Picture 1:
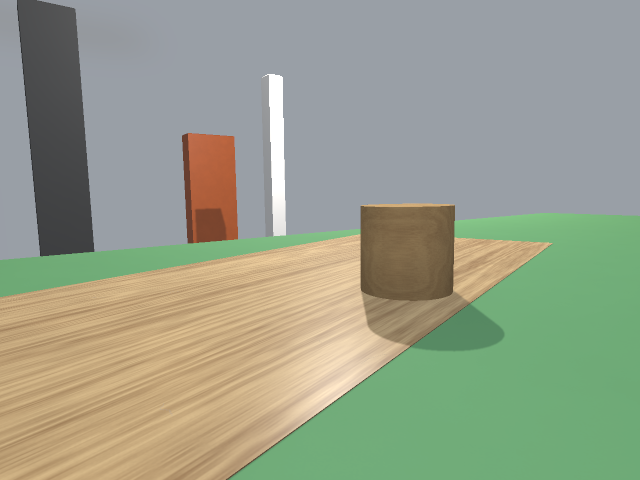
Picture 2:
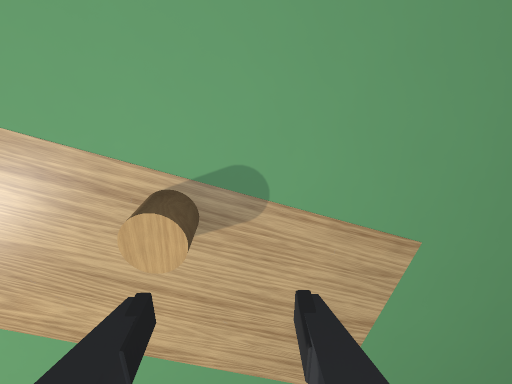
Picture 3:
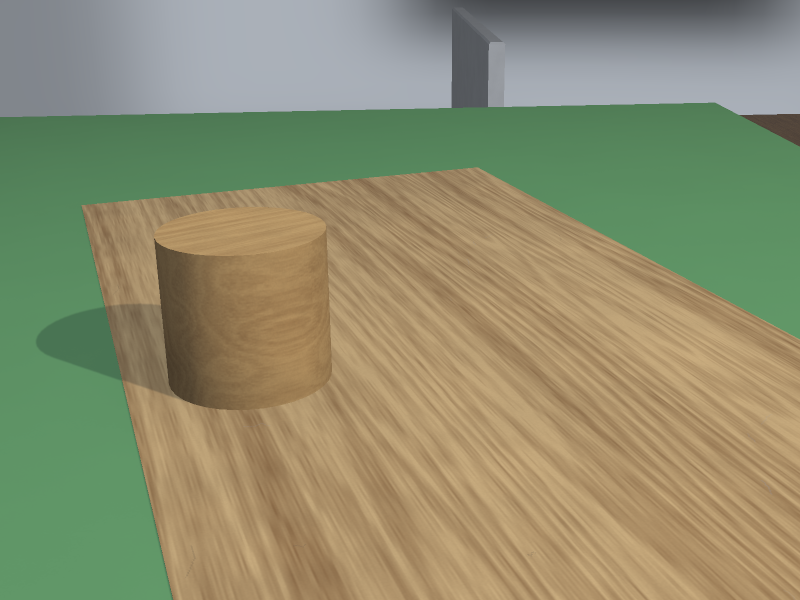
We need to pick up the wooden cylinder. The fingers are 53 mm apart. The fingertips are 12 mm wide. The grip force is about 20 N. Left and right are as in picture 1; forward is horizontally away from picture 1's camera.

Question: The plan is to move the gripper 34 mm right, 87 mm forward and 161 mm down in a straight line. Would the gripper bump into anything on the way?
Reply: No.
